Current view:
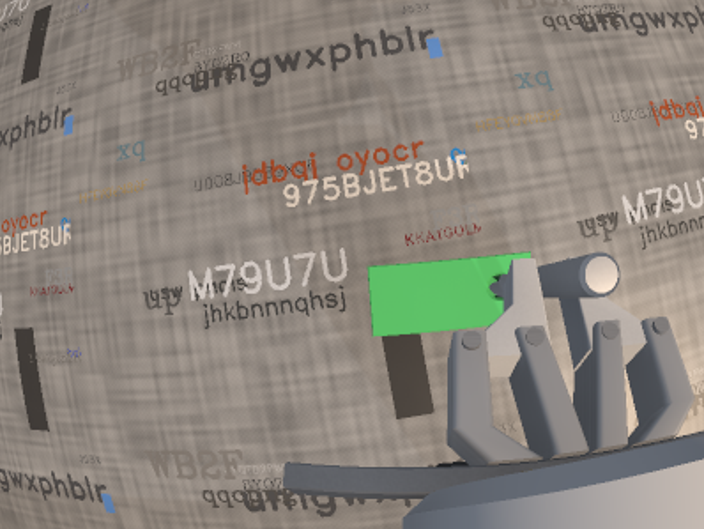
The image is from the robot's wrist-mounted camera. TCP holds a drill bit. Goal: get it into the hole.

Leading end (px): (499, 286)
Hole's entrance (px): (500, 286)
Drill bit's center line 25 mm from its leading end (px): (513, 284)
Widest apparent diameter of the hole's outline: 24 px
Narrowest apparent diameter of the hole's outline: 23 px
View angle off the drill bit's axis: 12°
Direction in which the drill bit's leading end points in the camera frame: [0.00, 0.23, 0.97]
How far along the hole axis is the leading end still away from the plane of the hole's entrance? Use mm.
Hard to tell when looking along the axis: probably 0 to 11 mm. A look from the side would settle it.
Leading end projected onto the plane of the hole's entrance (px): (499, 286)
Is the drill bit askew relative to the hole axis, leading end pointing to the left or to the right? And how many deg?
0°
